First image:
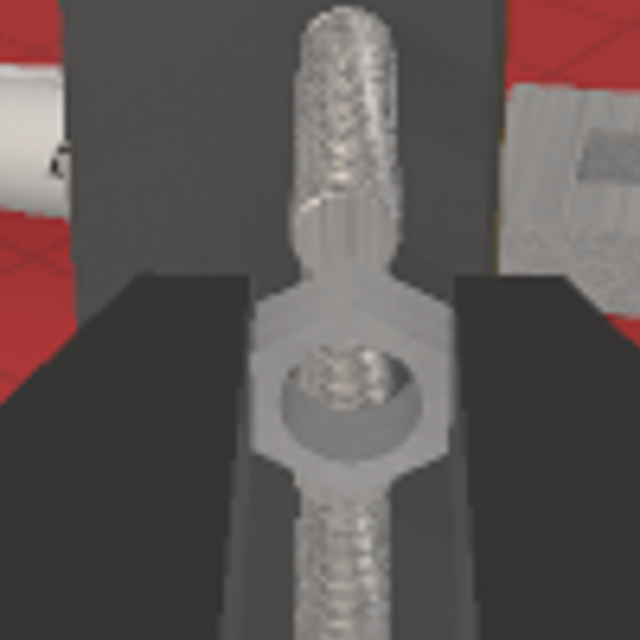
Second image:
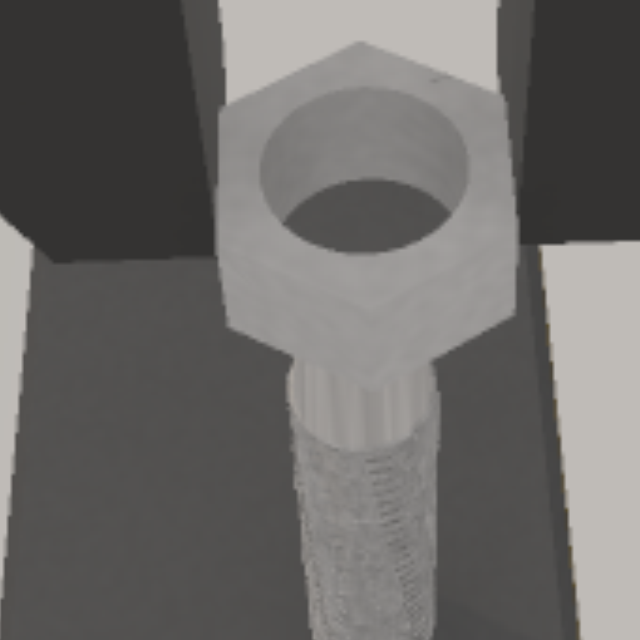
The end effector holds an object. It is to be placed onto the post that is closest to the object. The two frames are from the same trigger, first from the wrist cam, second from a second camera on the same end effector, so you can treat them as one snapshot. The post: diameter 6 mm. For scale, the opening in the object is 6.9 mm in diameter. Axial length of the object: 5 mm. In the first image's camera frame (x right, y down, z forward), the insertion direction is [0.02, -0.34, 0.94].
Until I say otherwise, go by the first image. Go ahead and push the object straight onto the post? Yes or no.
No. Tilt the object's back end 2.2 degrees further from the camera, pivoting on its leading end. Shift the object 0.7 mm nearer to the camera. Then slide it straight on.
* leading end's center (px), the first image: (352, 350)
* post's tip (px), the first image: (345, 238)
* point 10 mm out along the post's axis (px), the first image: (343, 339)
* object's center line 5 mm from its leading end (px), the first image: (350, 403)
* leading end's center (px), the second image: (369, 258)
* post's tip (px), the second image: (362, 382)
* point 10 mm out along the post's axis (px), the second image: (356, 240)
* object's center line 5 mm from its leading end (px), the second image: (364, 169)
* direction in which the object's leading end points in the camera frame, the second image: [0.02, 0.66, 0.75]
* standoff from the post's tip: 9.9 mm
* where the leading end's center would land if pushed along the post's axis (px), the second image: (374, 398)
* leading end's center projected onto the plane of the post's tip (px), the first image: (353, 250)

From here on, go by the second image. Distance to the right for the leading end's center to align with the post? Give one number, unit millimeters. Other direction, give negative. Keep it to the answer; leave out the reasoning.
-0.4
